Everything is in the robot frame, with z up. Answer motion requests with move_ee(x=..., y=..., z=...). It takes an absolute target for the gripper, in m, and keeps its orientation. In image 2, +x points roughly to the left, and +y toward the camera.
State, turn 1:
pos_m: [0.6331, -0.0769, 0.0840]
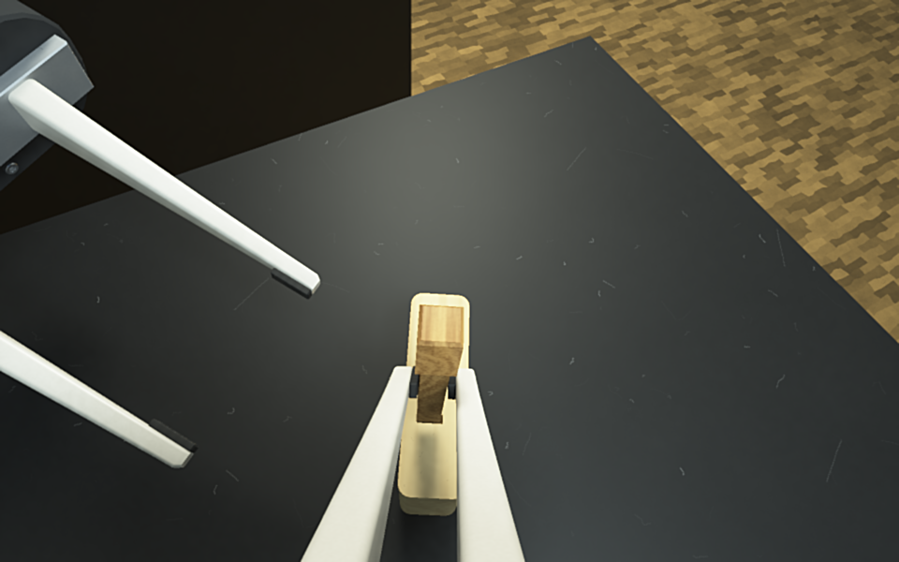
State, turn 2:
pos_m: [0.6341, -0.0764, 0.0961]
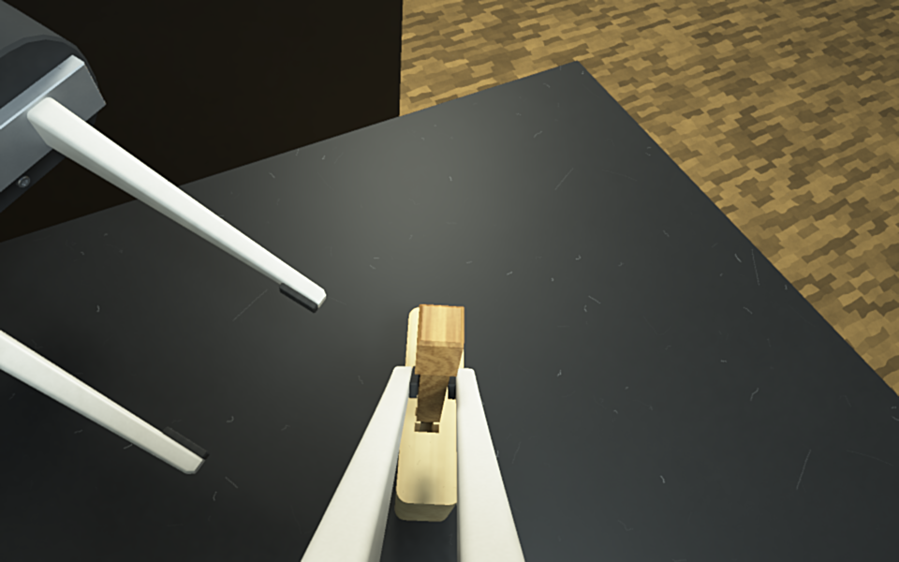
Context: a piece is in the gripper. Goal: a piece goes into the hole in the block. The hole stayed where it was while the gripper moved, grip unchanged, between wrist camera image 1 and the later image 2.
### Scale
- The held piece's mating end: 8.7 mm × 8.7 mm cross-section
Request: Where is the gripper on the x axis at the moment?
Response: 0.6341 m

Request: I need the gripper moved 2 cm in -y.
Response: move_ee(x=0.6341, y=-0.0964, z=0.0961)

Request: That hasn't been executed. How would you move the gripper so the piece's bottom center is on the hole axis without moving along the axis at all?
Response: move_ee(x=0.6334, y=-0.0792, z=0.0961)
